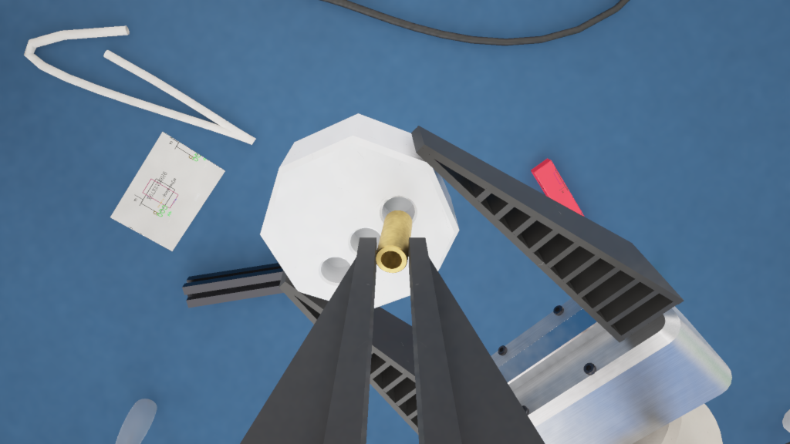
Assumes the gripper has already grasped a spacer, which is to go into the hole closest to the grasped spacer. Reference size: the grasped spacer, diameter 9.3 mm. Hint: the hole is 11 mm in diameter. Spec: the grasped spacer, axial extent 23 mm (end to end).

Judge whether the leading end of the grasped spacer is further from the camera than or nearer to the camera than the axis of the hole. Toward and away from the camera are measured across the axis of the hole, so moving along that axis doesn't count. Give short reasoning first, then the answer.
Leading end at x=398, y=222, hole at x=398, y=212
Gap along the axis ≈ 2.9 mm
Pushed straight in, it lands at x=398, y=218
Its miss has a component of 6.1 px further from the camera
Scale that way ≈ 2.7 px/mm
Offset = 6.1 / 2.7 = 2.3 mm
Answer: Further
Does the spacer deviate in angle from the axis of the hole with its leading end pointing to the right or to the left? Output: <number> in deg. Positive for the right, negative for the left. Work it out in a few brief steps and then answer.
Leading end at x=398, y=222
20 mm back along its center line: x=392, y=255
If it were straight, that would be at x=399, y=255
The difference has a component of 6.8 px to the left
At about 3.48 px/mm, that's 6.8 / 3.48 = 2.0 mm
Its tail end leans asin(2.0 / 20) = 6° that way, so its leading end points to the right
Answer: +6
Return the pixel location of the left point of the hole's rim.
x=381, y=213
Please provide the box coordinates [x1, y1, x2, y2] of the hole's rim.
[381, 197, 414, 227]
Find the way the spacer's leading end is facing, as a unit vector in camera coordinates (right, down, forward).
[0.10, -0.47, 0.88]
